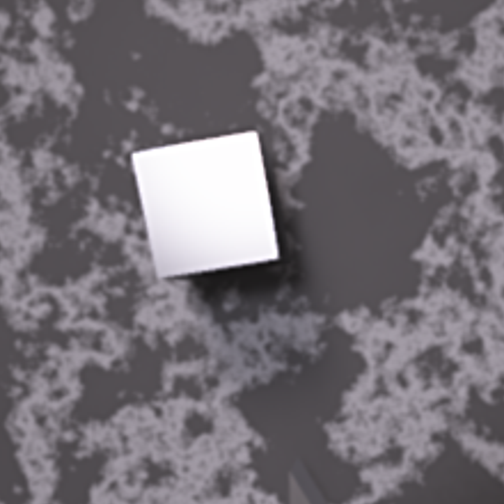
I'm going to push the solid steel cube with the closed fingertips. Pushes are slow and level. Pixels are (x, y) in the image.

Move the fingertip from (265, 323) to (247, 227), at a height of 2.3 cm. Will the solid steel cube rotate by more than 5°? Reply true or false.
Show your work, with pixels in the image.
In the image, it goes mostly up.
The center of mass is at (218, 212).
The push's line passes right of the center of mass.
Pushing up, right of the center of mass, turns it counterclockwise.
Answer: true
